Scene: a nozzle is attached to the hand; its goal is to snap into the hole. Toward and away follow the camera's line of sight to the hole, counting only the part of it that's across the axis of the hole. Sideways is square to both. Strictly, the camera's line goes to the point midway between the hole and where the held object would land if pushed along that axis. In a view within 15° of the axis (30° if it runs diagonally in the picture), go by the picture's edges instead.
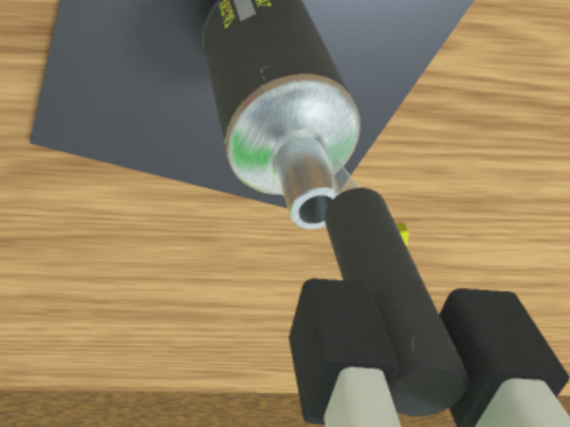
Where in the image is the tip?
[333, 160]
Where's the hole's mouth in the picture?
[317, 209]
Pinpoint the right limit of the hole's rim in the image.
[335, 202]
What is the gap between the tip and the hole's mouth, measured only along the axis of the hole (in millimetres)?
8.7
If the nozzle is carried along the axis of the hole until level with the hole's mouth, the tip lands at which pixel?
[325, 139]
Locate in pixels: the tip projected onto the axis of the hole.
[324, 231]
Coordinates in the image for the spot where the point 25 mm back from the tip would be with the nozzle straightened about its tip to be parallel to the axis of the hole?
[363, 230]
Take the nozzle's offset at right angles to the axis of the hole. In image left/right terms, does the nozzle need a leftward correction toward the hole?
Yes
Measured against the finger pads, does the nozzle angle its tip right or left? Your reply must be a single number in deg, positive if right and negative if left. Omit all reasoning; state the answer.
0.0
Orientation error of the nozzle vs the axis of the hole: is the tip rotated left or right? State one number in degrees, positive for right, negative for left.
1.0
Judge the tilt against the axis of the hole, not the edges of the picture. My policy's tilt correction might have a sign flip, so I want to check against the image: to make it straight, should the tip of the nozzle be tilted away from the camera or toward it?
The tip should be tilted toward the camera.
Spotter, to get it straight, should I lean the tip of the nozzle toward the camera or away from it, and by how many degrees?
Toward the camera, 9.9°
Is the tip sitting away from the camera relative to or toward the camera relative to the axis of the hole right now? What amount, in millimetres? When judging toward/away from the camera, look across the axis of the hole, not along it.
21.0 mm toward
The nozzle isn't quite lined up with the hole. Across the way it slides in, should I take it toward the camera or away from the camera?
away
